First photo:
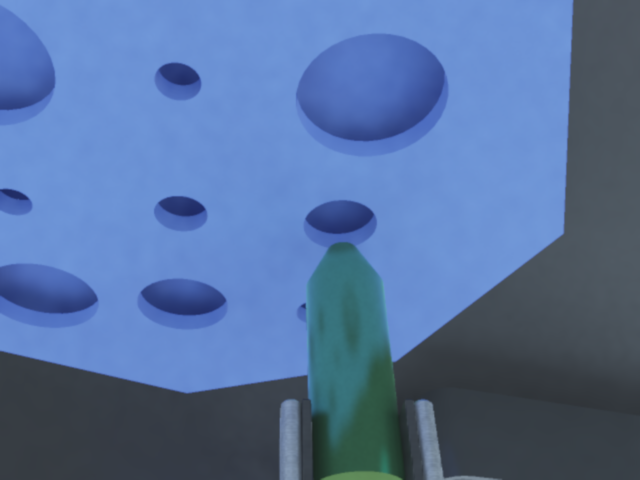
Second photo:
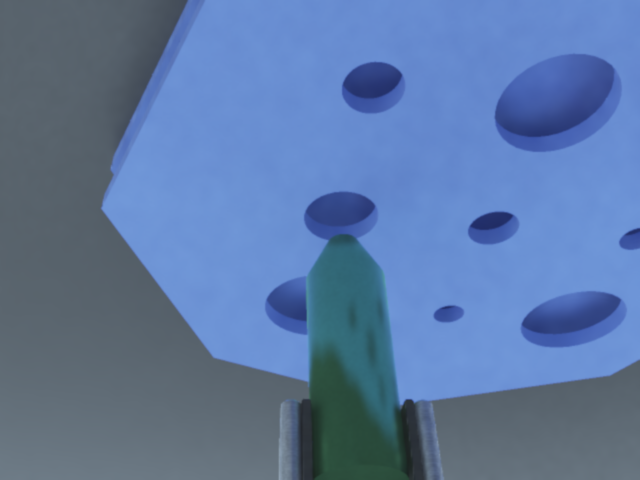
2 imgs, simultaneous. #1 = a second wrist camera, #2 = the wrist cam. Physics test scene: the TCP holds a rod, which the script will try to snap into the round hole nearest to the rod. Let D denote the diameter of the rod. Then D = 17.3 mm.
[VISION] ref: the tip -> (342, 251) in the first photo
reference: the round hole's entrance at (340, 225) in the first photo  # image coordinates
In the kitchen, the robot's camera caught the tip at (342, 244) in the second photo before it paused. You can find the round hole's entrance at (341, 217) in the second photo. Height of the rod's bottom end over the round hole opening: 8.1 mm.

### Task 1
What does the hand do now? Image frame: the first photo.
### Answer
It's lined up and straight, so slide it straight in.
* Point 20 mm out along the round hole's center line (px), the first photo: (344, 293)
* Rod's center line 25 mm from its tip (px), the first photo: (348, 345)
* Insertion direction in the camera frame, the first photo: [-0.03, -0.77, 0.64]
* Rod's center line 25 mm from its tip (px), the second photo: (349, 338)
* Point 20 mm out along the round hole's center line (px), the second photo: (346, 286)
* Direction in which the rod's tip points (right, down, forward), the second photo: [-0.03, -0.77, 0.64]
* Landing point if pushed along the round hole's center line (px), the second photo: (340, 217)
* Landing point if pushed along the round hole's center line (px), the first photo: (340, 225)
